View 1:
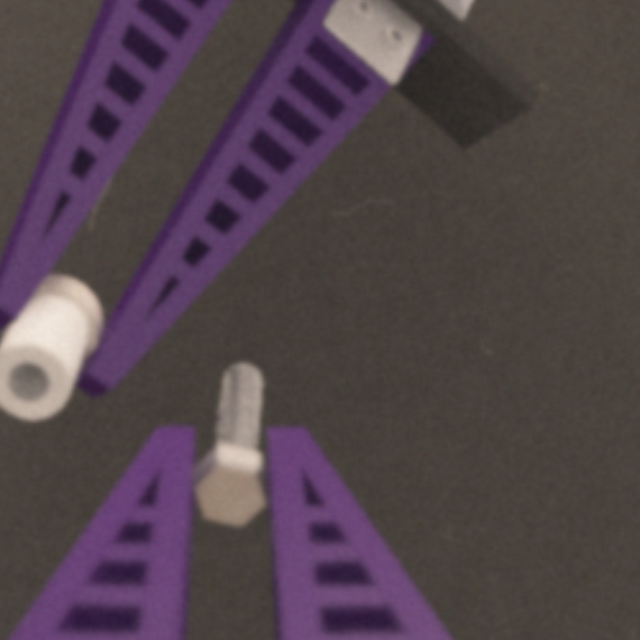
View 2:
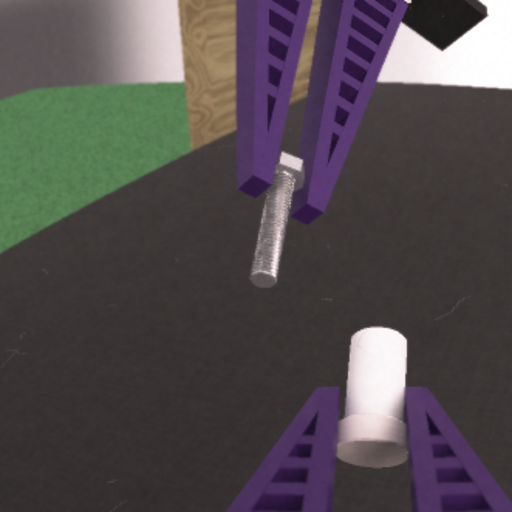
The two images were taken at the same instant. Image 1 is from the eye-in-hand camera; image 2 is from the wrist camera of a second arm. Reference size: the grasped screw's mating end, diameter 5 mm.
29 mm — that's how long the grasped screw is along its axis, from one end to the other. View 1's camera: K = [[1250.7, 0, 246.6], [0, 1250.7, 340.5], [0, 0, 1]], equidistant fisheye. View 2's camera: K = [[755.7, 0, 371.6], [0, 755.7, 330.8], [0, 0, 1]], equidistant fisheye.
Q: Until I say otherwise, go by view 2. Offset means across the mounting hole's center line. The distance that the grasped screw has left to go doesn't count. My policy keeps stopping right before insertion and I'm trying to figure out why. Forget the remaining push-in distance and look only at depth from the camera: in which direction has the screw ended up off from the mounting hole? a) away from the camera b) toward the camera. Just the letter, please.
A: b
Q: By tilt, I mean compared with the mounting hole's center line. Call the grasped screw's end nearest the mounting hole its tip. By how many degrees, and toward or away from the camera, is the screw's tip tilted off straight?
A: 3 degrees, toward the camera.
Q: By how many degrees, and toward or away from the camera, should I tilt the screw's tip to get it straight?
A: 3 degrees, away from the camera.
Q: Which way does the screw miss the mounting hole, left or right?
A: left
